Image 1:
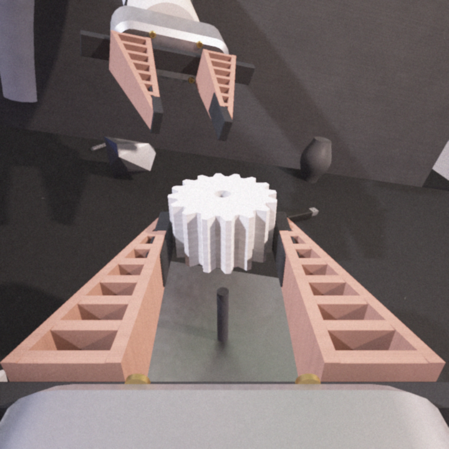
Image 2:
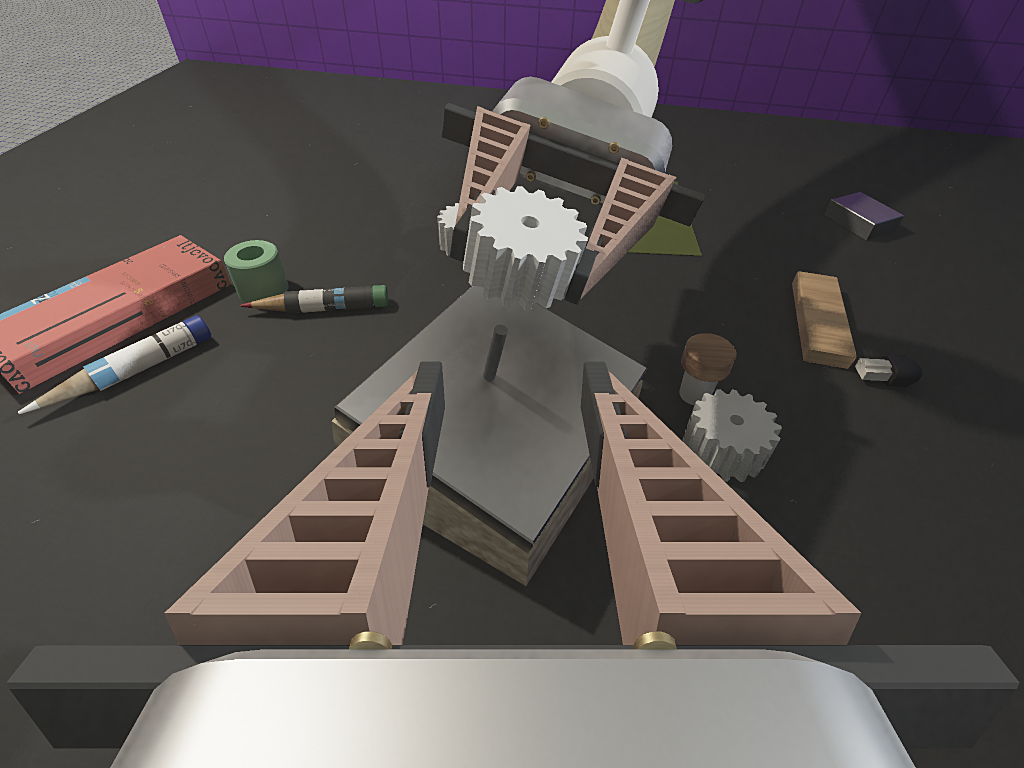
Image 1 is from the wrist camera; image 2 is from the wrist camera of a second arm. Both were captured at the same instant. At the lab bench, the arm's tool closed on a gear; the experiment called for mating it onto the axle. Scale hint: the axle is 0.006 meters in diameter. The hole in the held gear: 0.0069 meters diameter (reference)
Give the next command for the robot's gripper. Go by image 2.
Move the gear 0.5 mm left and 3.4 mm closer to the camera. Then push it straight on.
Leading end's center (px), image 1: [222, 242]
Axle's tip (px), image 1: [222, 291]
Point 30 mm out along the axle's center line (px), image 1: [222, 239]
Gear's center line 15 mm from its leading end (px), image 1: [222, 211]
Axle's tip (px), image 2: [501, 329]
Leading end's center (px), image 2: [517, 270]
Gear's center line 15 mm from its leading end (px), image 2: [525, 240]
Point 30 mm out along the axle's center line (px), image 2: [514, 277]
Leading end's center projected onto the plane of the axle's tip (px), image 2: [503, 324]
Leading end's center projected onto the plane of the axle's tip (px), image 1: [222, 296]
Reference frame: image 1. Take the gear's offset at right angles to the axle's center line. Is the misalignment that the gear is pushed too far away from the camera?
No
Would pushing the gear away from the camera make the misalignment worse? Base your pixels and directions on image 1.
No
